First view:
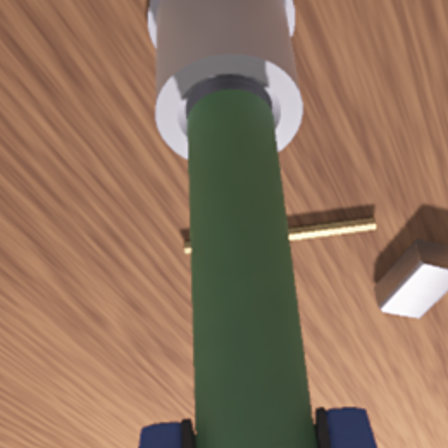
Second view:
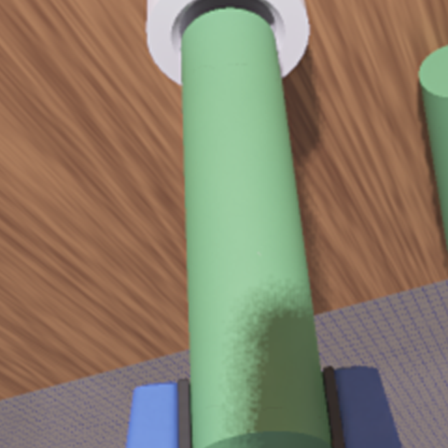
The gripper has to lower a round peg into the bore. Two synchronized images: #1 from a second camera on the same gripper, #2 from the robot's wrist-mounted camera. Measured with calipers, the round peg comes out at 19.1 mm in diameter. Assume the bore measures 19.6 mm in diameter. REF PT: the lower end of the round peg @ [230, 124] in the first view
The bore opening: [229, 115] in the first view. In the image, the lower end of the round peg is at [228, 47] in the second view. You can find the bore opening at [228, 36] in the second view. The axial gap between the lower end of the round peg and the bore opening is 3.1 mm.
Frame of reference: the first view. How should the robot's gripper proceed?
It's lined up and straight, so push it straight in.
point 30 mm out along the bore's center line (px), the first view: [237, 216]
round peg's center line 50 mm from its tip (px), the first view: [245, 313]
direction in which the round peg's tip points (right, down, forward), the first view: [-0.08, -0.80, 0.60]
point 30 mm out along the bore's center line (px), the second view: [237, 147]
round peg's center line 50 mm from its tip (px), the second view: [245, 253]
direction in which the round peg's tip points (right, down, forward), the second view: [-0.08, -0.80, 0.60]
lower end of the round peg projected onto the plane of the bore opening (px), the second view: [227, 37]
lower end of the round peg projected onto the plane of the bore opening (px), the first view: [229, 114]
